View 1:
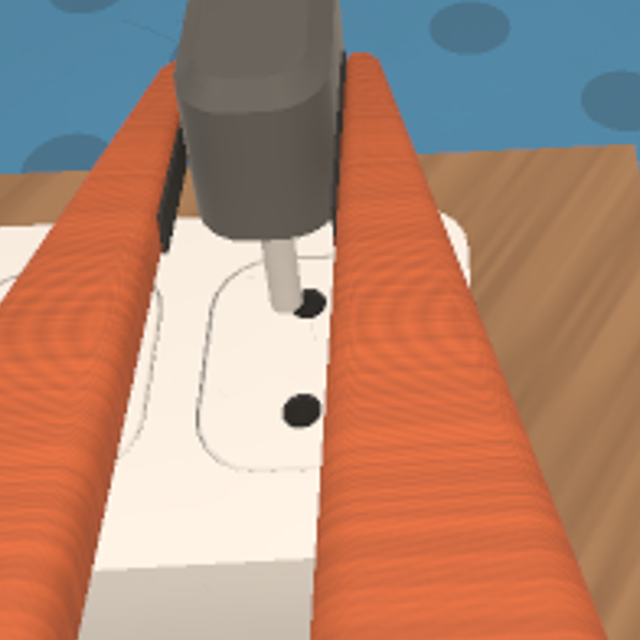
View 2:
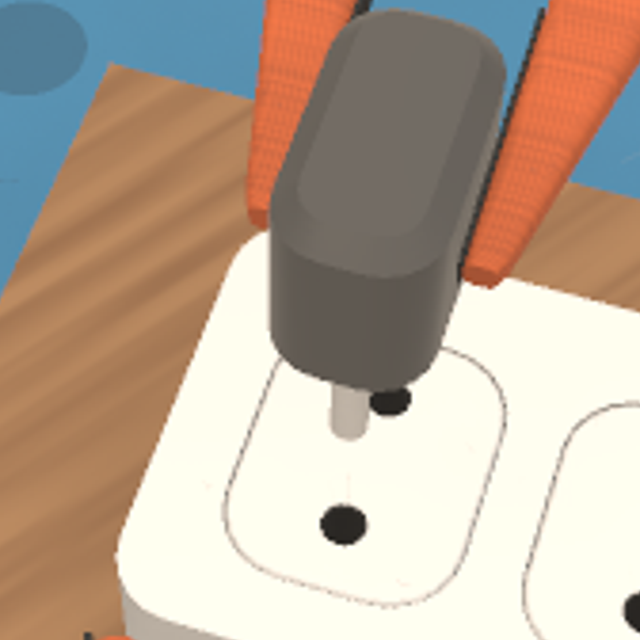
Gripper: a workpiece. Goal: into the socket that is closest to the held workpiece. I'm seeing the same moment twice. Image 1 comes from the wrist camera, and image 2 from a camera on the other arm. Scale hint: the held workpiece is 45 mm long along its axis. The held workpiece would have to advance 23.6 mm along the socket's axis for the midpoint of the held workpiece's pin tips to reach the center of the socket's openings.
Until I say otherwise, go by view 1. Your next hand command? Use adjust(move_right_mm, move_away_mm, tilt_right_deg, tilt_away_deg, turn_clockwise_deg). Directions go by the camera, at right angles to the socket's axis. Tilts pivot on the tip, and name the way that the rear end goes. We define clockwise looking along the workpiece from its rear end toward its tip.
adjust(0.0, 0.0, 0, 0, 0)
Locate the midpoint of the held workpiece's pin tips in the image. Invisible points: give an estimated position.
(290,247)
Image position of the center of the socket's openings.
(305,355)
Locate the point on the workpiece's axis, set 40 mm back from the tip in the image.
(260,28)
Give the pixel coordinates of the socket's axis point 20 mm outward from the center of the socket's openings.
(293,265)
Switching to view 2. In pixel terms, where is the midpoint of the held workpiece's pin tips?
(373,359)
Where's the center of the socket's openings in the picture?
(366,460)
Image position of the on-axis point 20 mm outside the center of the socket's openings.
(372,375)
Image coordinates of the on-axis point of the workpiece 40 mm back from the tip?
(389,148)
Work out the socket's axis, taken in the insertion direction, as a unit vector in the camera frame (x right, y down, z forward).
[0.01, 0.53, 0.85]
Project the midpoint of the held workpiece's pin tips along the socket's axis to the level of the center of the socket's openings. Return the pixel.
(366,460)
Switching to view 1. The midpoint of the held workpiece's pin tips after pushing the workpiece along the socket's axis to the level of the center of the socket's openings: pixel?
(305,355)
